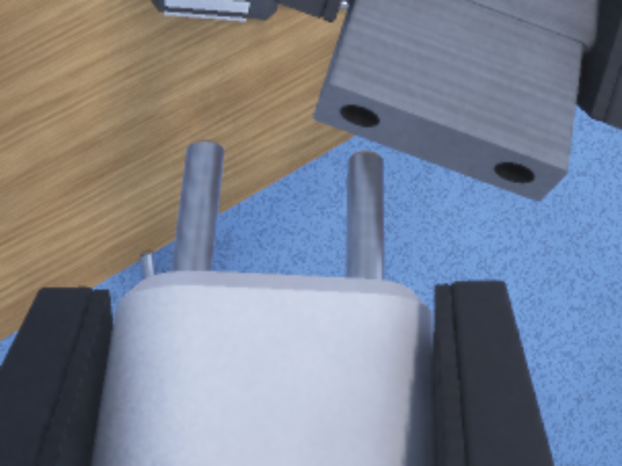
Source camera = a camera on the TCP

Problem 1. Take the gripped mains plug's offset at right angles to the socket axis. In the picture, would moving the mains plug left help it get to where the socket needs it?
No

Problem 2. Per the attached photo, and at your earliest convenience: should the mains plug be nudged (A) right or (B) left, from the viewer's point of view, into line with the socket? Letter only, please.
A

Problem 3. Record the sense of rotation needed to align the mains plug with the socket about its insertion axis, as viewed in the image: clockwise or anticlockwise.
clockwise

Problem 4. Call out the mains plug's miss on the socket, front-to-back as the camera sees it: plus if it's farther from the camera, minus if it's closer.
+7 mm

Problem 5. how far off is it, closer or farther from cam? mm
farther, 7 mm

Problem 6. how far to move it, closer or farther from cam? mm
closer, 7 mm

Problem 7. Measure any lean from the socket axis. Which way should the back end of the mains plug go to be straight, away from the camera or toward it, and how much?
Toward the camera, 2 degrees.

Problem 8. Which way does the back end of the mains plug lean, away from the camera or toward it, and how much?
Away from the camera, 2 degrees.

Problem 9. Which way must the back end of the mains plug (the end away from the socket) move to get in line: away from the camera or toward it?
Toward it

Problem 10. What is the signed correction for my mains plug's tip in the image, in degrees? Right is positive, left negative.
15°

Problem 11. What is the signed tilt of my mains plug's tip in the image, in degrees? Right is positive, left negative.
-15°

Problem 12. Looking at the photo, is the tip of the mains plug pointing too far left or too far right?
It's pointing too far left.

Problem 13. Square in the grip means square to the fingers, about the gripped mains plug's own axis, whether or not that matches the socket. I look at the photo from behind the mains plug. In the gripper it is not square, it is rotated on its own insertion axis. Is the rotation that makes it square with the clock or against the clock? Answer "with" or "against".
against

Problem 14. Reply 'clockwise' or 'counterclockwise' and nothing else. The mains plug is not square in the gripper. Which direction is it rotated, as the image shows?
clockwise

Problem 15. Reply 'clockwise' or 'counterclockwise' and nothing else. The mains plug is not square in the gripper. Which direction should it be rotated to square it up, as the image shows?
counterclockwise
